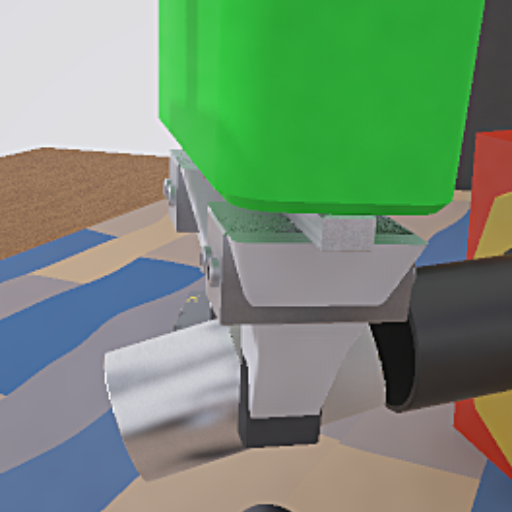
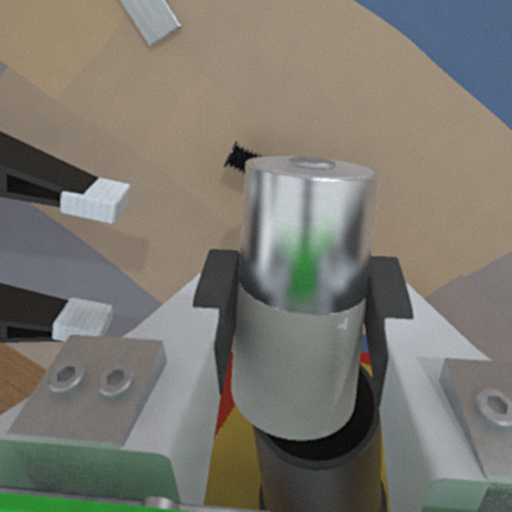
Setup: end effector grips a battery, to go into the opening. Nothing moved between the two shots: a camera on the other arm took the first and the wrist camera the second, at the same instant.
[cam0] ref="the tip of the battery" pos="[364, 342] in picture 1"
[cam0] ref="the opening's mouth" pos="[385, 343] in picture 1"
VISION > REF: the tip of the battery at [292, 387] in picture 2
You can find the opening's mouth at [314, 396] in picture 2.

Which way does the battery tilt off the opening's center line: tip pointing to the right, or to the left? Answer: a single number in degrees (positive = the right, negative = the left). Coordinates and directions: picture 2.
-9.3
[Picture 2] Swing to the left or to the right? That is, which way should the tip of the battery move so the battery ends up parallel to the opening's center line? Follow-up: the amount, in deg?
9.3° right
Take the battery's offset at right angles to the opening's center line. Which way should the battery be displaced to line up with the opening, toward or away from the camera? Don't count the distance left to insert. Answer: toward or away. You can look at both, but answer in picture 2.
away
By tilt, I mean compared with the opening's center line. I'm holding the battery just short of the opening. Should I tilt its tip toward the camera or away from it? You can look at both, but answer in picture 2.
Away from the camera.
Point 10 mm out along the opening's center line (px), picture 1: [350, 349]
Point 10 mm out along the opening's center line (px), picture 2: [312, 370]
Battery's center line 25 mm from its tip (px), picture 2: [300, 300]
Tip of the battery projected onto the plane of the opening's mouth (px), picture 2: [294, 410]
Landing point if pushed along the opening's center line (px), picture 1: [395, 337]
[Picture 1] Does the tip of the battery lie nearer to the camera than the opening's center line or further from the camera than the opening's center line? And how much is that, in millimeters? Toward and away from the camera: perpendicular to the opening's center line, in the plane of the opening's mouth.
6.7 mm nearer
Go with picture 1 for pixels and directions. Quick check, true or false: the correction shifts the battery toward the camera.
False
